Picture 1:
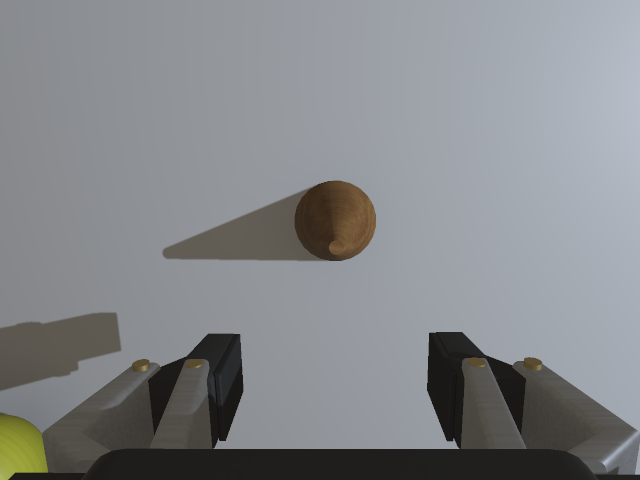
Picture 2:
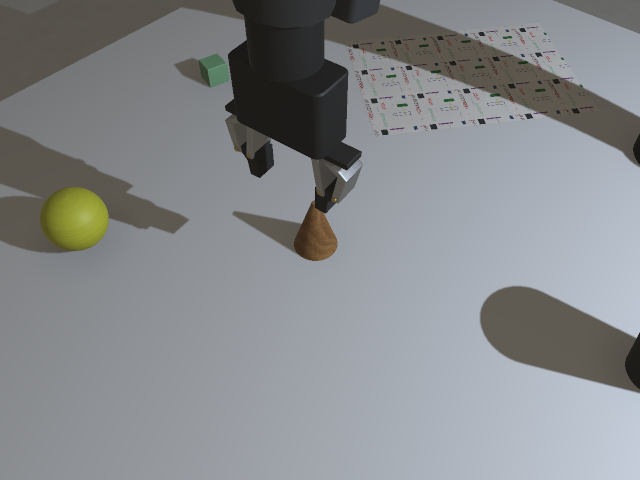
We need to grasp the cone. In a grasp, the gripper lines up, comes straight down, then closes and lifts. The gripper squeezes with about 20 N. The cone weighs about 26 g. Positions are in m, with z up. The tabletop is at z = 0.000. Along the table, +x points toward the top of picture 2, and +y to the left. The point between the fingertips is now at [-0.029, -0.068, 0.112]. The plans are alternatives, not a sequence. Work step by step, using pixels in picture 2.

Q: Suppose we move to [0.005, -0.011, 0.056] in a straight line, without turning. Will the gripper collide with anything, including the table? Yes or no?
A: Path of the gripper's tip: [294, 186] to [241, 200]
Height above the table: 0.112 m to 0.056 m
Nothing is in the way.
Answer: No

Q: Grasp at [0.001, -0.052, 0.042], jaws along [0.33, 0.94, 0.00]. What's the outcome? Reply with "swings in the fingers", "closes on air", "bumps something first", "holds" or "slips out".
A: Open fingertips: [254, 204] and [311, 219]
Their height above the table: 0.042 m
Way in: a finger hits the cone at [312, 204].
Answer: bumps something first

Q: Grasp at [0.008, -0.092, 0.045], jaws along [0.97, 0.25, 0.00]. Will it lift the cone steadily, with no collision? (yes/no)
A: Open fingertips: [313, 184] and [328, 228]
Their height above the table: 0.045 m
Way in: clear.
The fingers overlap it by 0.020 m from their tips.
Width at the pads: 0.018 m
Once gripped, the pads press on it about 15° from head-on.
Weight: about 26 g
Center of mass: [315, 232], 0.004 m horizontally from the middle of where it's gripped
The pads can hold that.
Answer: yes

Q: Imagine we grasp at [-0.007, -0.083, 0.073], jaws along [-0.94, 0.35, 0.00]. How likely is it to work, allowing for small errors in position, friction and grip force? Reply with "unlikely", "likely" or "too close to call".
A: Open fingertips: [300, 220] and [322, 175]
Their height above the table: 0.073 m
Way in: clear.
Between the pads: nothing. They close 0.008 m short of it.
Answer: unlikely

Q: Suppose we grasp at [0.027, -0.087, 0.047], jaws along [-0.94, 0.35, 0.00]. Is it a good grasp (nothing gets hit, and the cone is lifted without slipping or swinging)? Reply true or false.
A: Open fingertips: [305, 211] and [326, 170]
Their height above the table: 0.047 m
Way in: a finger hits the cone at [314, 203].
Answer: false

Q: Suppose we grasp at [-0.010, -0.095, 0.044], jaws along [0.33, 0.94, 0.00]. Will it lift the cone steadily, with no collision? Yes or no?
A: Open fingertips: [294, 211] and [353, 226]
Their height above the table: 0.044 m
Way in: clear.
The fingers overlap it by 0.021 m from their tips.
Width at the pads: 0.018 m
Once gripped, the pads press on it about 15° from head-on.
Weight: about 26 g
Center of mass: [315, 232], 0.000 m horizontally from the middle of where it's gripped
The pads can hold that.
Answer: Yes
